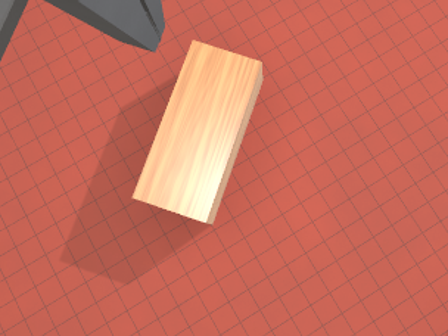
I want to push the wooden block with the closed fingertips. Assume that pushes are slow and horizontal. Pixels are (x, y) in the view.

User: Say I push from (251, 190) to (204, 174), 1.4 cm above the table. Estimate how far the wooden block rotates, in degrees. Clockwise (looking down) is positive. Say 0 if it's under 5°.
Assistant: 19
